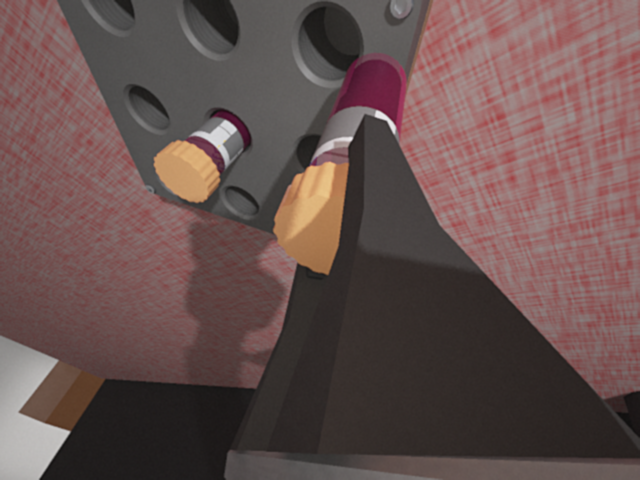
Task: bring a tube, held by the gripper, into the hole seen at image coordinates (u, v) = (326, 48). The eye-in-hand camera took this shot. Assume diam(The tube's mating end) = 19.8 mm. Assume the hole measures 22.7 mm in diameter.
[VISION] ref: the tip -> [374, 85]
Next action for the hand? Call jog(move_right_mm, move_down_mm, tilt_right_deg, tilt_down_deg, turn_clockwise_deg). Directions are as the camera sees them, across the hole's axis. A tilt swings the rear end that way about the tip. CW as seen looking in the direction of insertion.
jog(-20.2, -5.2, -7, -2, 0)
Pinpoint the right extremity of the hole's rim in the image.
[358, 52]
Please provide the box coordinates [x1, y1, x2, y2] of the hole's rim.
[296, 7, 358, 82]
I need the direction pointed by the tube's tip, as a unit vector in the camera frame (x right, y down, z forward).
[0.22, -0.77, 0.60]
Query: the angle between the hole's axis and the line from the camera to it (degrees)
26
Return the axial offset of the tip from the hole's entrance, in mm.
11
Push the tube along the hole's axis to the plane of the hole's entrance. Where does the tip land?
[382, 72]
